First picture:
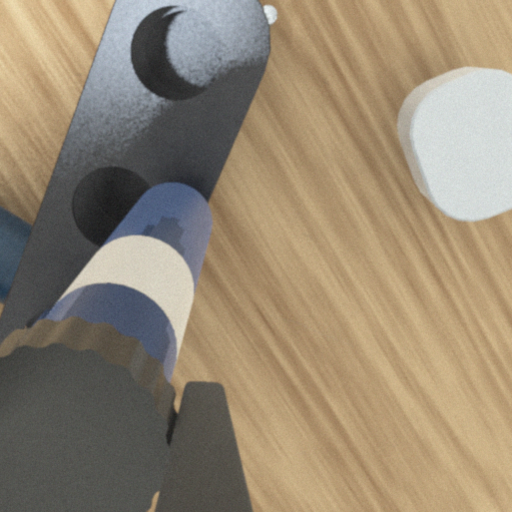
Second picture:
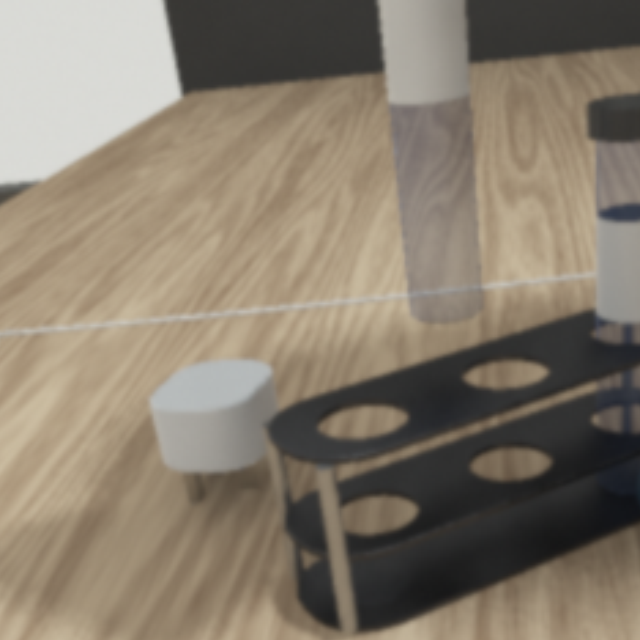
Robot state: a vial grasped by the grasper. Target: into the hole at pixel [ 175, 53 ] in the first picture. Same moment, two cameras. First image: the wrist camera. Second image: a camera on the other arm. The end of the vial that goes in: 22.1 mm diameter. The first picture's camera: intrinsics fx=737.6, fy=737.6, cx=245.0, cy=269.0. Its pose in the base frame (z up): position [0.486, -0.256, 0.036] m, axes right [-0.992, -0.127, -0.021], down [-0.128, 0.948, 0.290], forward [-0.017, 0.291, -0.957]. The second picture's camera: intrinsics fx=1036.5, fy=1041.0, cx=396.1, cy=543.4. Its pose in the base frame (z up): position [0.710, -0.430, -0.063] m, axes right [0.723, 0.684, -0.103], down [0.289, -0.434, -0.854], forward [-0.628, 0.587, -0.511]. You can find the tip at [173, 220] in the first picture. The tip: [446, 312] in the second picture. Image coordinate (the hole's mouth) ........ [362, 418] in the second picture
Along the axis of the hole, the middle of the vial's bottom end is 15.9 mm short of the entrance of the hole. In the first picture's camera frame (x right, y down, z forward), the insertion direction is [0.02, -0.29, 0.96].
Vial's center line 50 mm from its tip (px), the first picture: [146, 273]
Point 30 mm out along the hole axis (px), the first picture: [162, 55]
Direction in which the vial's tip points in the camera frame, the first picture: [0.02, -0.29, 0.96]
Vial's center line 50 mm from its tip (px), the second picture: [432, 137]
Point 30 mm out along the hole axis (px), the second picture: [349, 314]
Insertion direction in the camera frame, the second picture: [0.10, 0.85, 0.51]
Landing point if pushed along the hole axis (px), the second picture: [450, 362]
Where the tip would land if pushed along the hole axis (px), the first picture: [179, 208]
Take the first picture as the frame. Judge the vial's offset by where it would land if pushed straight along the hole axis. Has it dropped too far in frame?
Yes
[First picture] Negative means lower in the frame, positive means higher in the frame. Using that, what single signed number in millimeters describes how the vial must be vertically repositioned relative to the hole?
+44.8 mm
